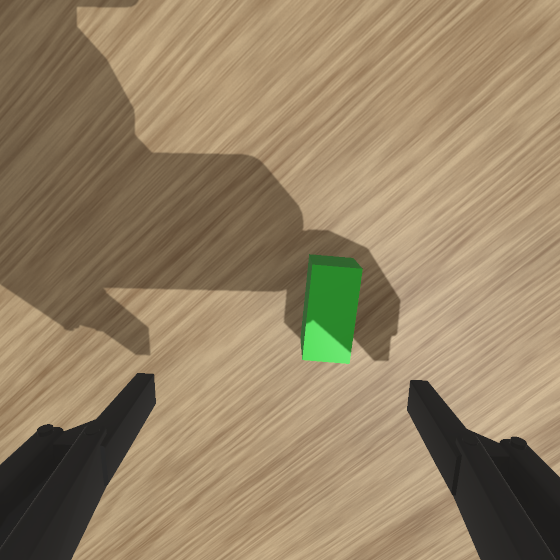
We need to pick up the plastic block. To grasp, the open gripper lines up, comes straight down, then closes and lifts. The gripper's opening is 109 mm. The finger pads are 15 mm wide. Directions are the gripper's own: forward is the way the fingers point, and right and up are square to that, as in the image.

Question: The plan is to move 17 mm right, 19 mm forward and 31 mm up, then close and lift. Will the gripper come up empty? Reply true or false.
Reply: false
